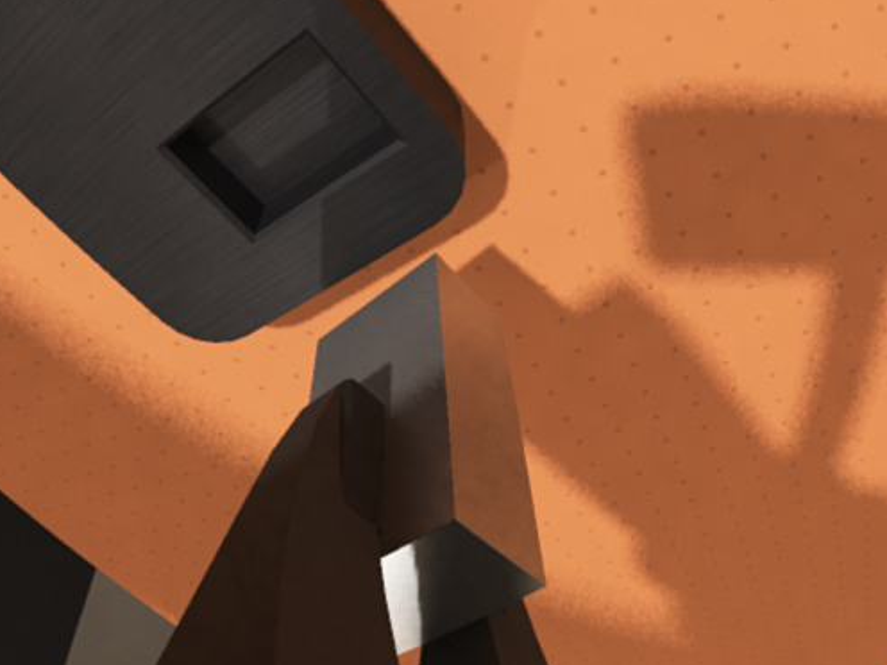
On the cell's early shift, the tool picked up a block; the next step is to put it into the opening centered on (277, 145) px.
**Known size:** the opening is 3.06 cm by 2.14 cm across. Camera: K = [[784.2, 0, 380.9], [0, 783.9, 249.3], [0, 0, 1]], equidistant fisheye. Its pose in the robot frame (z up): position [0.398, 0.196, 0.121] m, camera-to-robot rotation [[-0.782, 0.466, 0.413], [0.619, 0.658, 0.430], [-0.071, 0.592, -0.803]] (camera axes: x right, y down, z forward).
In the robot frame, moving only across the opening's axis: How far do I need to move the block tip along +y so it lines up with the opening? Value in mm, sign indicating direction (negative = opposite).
-37.4
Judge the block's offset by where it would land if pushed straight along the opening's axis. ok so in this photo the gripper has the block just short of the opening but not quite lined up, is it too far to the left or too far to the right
too far to the right
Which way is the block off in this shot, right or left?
It's off to the right.
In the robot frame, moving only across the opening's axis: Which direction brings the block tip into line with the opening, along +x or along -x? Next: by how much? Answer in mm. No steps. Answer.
-x, 2.7 mm
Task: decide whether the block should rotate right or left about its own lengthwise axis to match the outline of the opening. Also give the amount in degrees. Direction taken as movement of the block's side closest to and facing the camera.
Right, 4 deg
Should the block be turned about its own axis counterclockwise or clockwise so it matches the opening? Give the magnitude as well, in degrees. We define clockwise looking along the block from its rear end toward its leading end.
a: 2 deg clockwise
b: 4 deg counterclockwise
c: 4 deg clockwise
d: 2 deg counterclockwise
c
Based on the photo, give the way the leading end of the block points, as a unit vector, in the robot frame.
[0.11, 0.06, -0.99]
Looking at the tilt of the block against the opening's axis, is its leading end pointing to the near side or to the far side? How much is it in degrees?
Far side, 7 deg
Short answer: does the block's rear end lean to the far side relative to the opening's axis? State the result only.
No
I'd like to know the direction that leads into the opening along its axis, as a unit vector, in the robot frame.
[0.00, 0.00, -1.00]
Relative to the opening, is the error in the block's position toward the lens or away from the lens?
Away from the lens
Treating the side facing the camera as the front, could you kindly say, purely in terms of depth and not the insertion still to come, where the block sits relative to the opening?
Behind it
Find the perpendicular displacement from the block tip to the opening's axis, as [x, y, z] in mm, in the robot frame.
[-2.7, -37.4, 0.0]
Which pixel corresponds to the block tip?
x=408, y=329
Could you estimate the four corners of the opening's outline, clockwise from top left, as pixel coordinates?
x=163, y=149, x=306, y=36, x=398, y=142, x=253, y=238
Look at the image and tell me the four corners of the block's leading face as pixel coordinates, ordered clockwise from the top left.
x=317, y=339, x=435, y=251, x=500, y=317, x=384, y=396
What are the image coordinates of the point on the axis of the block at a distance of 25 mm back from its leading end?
x=409, y=430
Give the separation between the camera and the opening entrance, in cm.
12.1 cm
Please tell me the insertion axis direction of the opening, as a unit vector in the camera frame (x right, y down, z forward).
[0.07, -0.59, 0.80]
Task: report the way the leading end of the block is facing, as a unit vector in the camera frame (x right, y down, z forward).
[0.02, -0.50, 0.87]
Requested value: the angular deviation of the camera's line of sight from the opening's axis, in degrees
31 deg
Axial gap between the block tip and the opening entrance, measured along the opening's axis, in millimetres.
6.0 mm
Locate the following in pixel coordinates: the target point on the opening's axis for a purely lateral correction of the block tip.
x=269, y=165
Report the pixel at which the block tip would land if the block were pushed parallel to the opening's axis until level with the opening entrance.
x=409, y=305
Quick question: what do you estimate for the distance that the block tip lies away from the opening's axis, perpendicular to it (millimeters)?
37.5 mm
